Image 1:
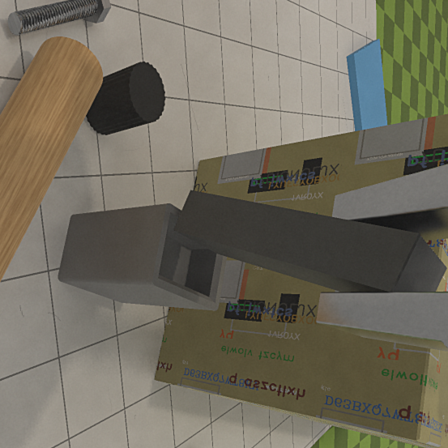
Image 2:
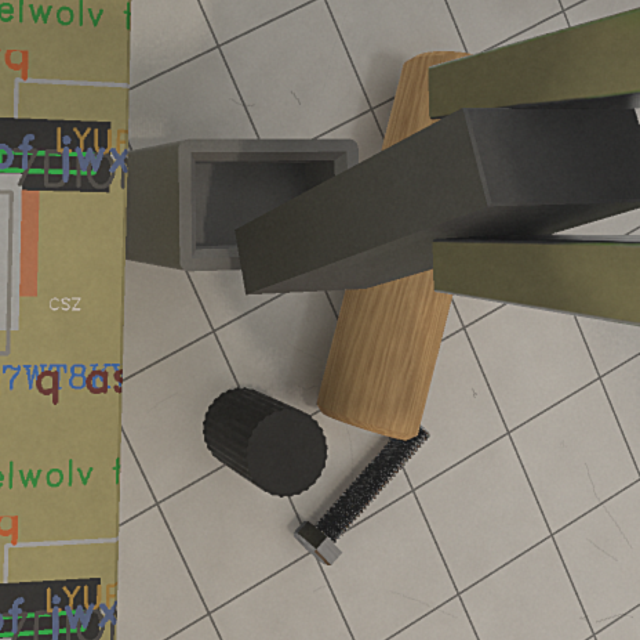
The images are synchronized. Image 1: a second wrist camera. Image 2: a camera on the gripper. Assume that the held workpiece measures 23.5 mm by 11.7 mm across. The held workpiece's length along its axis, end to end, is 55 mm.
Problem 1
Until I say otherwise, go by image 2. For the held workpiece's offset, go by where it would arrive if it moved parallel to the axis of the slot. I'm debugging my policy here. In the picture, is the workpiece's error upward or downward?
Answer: Downward
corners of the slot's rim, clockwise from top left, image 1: (172,219), (221,248), (213,297), (162,274)
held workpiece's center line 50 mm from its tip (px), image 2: (532,167)
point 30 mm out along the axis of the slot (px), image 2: (380,203)
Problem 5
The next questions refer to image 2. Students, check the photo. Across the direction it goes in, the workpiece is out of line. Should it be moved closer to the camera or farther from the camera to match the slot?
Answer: Closer
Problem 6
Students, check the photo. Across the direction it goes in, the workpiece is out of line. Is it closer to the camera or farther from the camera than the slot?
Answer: Farther
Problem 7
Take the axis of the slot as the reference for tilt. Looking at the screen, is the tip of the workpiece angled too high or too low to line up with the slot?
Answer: Too low
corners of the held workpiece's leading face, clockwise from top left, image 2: (233,230), (351,226), (364,289), (244,295)
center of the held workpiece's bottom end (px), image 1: (204,223)
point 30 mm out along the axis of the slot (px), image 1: (299,260)
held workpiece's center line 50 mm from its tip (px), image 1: (396,272)
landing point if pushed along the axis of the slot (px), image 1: (193,224)
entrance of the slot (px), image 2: (270,204)
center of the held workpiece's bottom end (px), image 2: (299,259)
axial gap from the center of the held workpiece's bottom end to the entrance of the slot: 0.0035 m
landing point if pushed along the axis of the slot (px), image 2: (288,258)
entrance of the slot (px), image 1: (194,260)
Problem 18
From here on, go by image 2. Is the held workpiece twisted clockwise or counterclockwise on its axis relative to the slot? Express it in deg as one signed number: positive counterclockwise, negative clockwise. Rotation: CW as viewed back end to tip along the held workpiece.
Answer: 0.7
